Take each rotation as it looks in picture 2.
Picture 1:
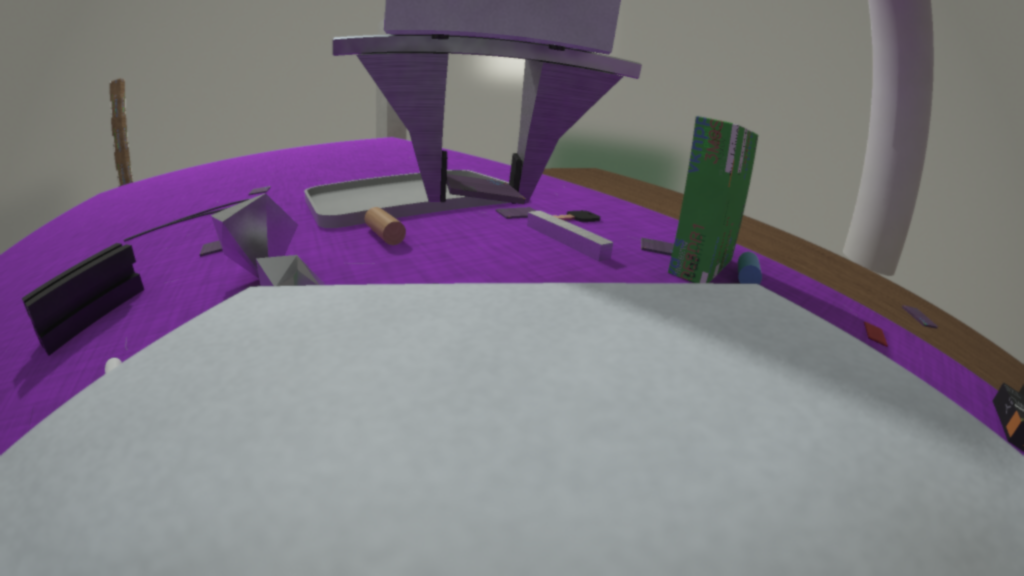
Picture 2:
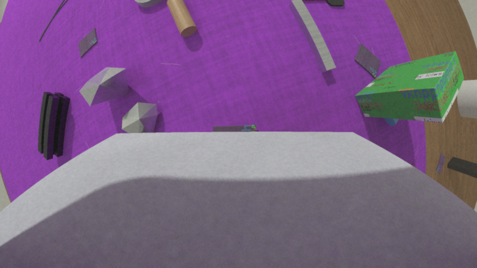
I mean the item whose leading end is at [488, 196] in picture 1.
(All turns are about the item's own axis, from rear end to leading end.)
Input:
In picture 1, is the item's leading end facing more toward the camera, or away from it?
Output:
Toward
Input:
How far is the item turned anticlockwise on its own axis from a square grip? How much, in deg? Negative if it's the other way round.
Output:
7
